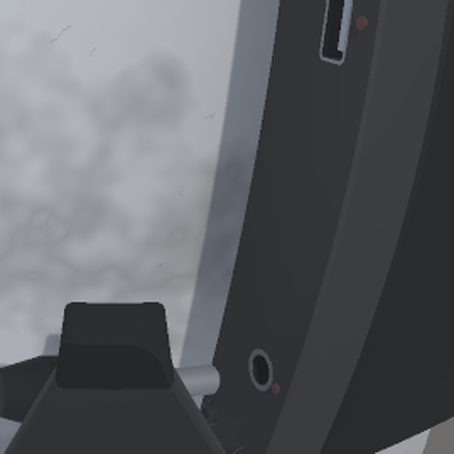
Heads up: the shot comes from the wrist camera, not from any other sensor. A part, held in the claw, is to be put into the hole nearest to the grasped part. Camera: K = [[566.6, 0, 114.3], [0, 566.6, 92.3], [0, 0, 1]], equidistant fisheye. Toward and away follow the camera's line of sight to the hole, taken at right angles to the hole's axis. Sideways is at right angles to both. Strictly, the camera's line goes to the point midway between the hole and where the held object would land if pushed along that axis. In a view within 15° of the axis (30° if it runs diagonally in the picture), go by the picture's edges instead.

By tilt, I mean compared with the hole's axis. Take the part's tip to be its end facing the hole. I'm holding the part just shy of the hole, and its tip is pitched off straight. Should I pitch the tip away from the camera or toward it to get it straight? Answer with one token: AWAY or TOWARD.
TOWARD
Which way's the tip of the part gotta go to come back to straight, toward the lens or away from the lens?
Toward
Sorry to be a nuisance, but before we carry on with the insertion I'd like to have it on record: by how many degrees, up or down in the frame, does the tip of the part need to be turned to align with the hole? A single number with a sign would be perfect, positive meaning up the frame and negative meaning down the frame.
+3°
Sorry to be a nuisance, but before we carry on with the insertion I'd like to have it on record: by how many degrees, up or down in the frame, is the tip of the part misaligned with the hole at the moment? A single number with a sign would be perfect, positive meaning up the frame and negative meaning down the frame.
-3°
